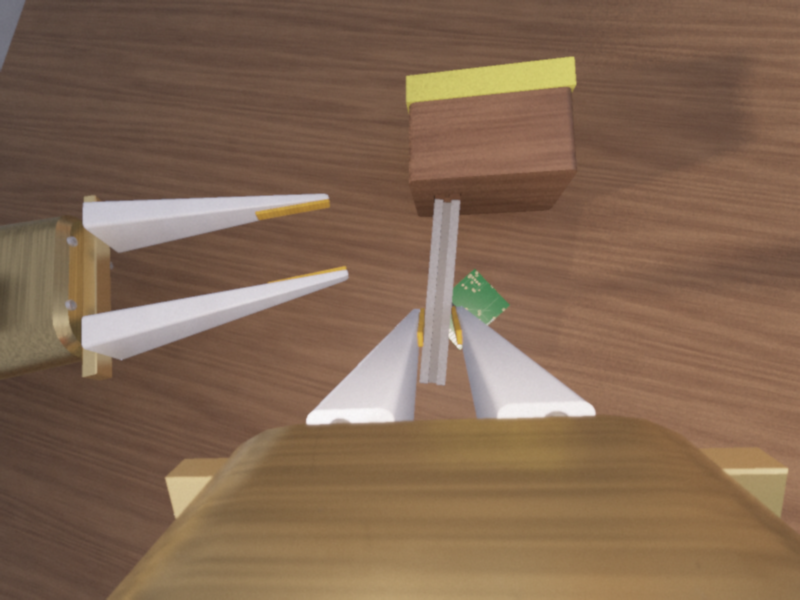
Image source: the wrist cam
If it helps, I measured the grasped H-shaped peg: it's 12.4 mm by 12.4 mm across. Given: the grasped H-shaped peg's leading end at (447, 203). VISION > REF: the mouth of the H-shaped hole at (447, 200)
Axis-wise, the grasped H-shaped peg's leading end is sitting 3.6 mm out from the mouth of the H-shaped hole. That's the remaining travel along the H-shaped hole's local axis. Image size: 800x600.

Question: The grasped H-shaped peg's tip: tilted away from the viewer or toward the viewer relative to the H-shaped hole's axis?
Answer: Toward

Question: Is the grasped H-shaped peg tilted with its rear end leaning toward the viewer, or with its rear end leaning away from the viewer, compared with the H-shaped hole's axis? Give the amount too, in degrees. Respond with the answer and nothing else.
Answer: Away, 4.2°

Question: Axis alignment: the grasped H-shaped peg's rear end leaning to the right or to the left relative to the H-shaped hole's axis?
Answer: Left

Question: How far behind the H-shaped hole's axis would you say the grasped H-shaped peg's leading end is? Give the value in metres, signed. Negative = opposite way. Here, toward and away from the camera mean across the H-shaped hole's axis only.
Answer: -0.0041

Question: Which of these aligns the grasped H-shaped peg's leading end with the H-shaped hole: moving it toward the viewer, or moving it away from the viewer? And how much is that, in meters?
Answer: Away, 0.0041 m
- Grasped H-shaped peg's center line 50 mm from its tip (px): (439, 299)
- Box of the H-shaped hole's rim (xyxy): [433, 194, 460, 205]
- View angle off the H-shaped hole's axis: 67.0°
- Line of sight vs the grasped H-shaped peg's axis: 71.9°
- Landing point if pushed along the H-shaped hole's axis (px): (447, 196)
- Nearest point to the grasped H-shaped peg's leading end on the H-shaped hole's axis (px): (447, 206)
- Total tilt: 7.0°
